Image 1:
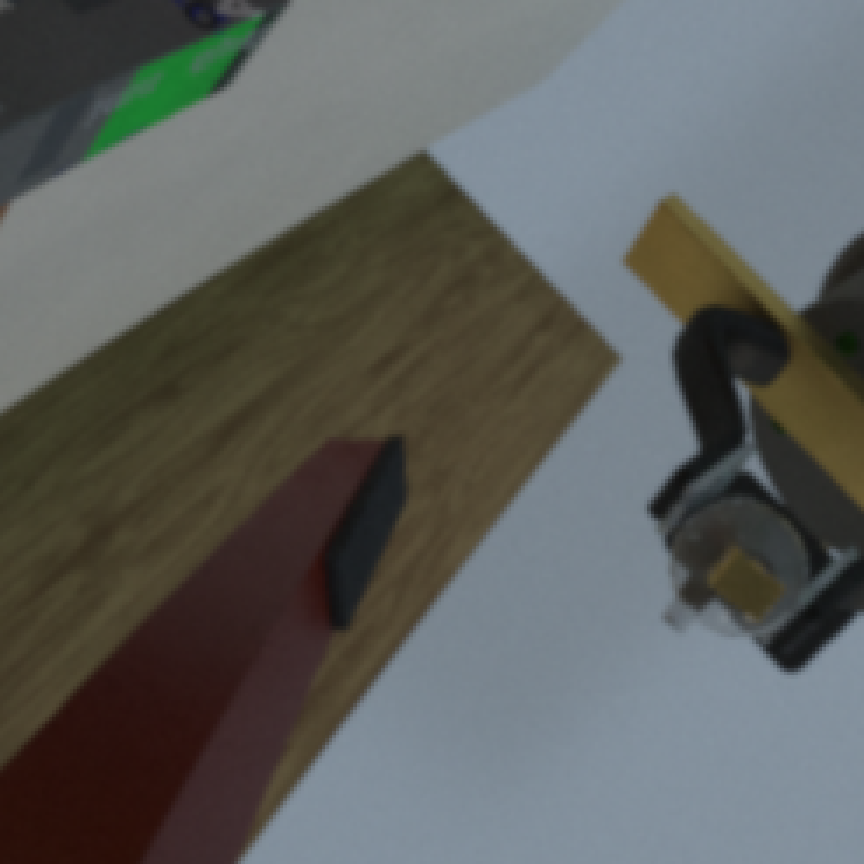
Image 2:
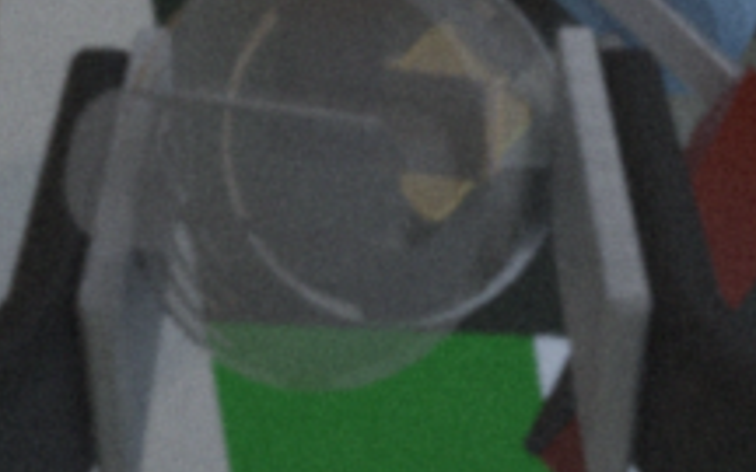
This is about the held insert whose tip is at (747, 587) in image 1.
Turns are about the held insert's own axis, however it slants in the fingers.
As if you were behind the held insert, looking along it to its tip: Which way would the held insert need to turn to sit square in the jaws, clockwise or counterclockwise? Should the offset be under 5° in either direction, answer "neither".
counterclockwise
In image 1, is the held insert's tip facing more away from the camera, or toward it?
toward
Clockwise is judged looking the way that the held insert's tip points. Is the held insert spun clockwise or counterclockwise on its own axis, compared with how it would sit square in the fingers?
clockwise
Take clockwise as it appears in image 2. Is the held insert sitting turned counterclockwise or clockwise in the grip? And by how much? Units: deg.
clockwise, 6°
